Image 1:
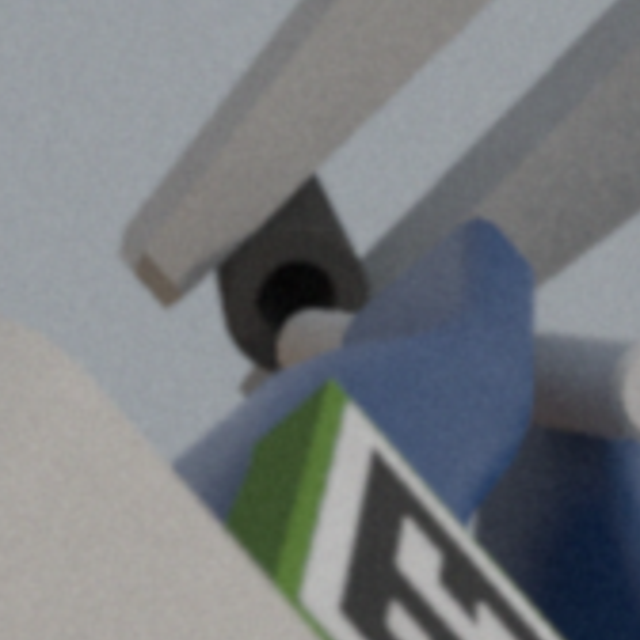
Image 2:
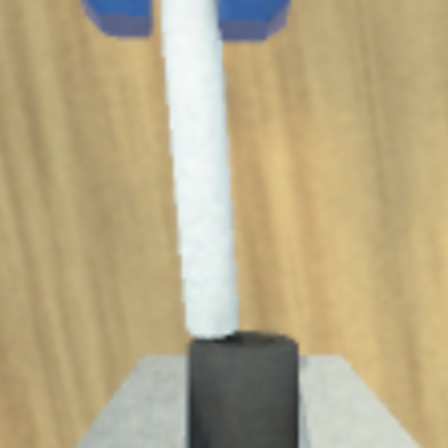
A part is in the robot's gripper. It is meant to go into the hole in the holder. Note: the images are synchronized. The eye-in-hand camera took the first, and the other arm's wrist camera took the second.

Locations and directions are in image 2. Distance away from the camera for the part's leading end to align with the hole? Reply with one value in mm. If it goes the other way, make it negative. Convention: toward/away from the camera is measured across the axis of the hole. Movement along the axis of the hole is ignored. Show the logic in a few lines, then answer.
Image 2: tip at (213, 329), hole at (243, 340)
Image 1: tip at (308, 347), hole at (296, 300)
Let g be the gap along the axis, d the offset away from image 2's camera, and s the offset to the right in image 2
s ≈ -3.3 mm
In image 2 it looks 1.2 mm out along the axis: 0.98 g + 0.18 d = 1.2
In image 1 it looks -0.3 mm across the axis (right is positive): -0.93 d - 0.37 s = -0.3
Solving: g = 0.9 mm, d = 1.6 mm
Answer: -1.6

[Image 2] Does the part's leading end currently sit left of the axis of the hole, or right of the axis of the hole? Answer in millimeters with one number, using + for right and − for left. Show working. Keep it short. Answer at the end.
Tip at (213, 329), hole at (243, 340)
Gap along the axis ≈ 0.9 mm
Pushed straight in, it lands at (213, 337)
Its miss has a component of 30.2 px left
Scale that way ≈ 9.18 px/mm
Offset = 30.2 / 9.18 = 3.3 mm
Answer: -3.3

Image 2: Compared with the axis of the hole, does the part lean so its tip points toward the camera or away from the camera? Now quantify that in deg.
Away, 19°

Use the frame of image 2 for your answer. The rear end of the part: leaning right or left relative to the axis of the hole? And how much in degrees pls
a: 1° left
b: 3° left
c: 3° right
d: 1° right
b
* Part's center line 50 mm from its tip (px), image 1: (606, 385)
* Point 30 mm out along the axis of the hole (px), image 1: (331, 402)
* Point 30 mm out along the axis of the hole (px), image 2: (244, 60)
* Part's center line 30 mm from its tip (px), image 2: (194, 68)
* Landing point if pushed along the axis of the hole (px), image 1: (307, 344)
